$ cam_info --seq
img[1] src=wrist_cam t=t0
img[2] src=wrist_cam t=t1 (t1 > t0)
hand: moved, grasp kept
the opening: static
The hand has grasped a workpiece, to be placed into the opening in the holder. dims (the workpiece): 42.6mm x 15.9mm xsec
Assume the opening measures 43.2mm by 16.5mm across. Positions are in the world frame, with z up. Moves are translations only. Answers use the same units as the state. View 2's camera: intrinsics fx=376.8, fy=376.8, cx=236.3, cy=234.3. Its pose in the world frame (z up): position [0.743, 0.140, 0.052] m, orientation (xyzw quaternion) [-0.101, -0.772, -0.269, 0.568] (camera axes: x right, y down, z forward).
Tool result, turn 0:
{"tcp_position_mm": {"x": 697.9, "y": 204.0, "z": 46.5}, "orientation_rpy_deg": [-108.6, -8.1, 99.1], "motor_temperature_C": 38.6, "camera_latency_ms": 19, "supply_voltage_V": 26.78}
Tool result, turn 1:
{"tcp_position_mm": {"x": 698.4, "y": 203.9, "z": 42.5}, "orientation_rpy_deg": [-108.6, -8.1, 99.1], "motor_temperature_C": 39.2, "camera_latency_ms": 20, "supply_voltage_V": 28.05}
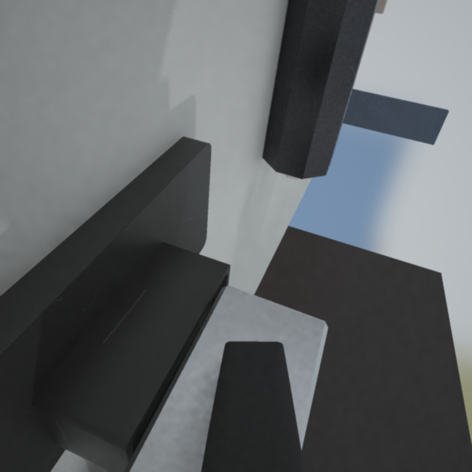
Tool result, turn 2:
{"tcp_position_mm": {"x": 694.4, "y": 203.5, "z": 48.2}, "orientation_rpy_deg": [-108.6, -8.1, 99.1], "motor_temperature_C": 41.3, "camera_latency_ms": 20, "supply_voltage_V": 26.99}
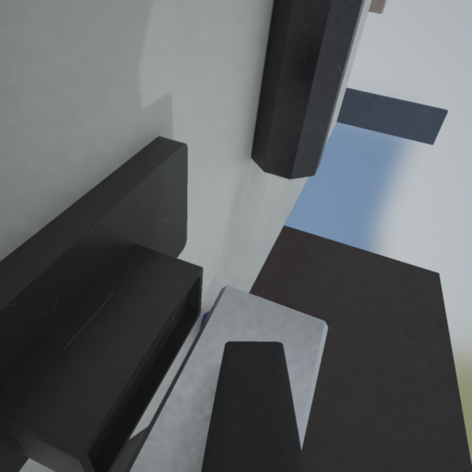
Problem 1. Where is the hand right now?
{"x": 694.4, "y": 203.5, "z": 48.2}

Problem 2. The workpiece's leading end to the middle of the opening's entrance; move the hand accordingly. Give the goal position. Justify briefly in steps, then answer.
Now at {"x": 694.4, "y": 203.5, "z": 48.2}
Move by {"x": -5.3, "y": 5.4, "z": -7.9}
x: 694.4 - 5.3 = 689.1
y: 203.5 + 5.4 = 208.9
z: 48.2 - 7.9 = 40.3
Answer: {"x": 689.1, "y": 208.9, "z": 40.3}

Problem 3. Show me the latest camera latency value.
20 ms

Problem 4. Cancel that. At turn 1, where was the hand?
{"x": 698.4, "y": 203.9, "z": 42.5}
